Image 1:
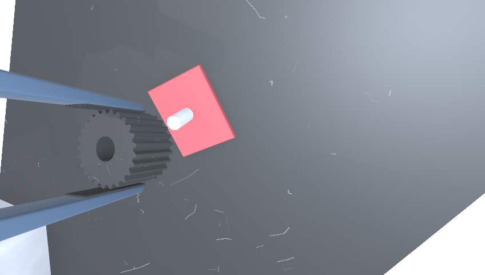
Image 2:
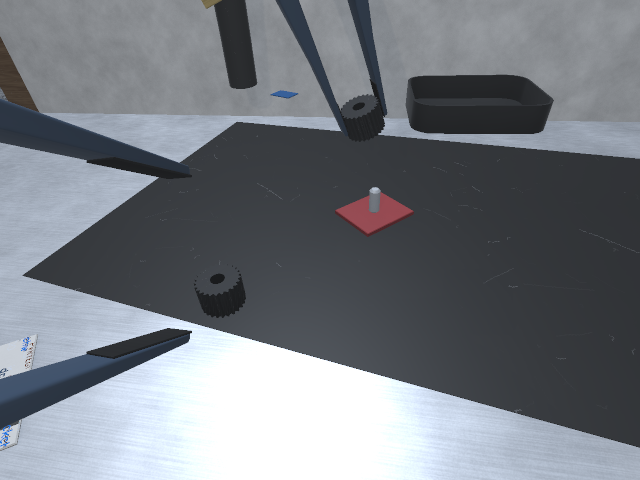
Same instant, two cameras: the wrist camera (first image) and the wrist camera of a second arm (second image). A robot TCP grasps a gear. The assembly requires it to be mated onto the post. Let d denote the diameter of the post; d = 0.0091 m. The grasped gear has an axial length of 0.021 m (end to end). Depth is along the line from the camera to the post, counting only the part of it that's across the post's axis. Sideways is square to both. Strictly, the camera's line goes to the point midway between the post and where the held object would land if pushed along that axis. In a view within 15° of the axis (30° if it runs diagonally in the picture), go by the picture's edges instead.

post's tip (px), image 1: (172, 124)
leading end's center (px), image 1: (144, 147)
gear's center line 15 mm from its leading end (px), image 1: (117, 148)
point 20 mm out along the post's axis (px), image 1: (154, 135)
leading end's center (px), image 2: (366, 129)
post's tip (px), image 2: (375, 188)
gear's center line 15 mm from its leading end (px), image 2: (360, 113)
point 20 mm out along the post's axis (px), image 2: (376, 167)
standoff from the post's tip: 4.69 cm
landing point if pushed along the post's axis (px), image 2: (364, 182)
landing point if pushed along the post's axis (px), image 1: (190, 116)

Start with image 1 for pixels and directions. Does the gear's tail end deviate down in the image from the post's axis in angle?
no

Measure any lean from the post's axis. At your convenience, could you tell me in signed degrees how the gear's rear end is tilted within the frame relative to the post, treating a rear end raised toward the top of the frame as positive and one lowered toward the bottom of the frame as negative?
+21°

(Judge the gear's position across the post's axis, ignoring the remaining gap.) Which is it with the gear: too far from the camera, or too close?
Too close to the camera, 14.2 mm.

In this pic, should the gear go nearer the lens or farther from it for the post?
Farther

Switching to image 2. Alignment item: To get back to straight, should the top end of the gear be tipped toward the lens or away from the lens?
The top end should be tipped 14° away from the lens.

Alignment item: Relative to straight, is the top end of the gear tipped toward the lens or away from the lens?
The top end is tipped 14° toward the lens.
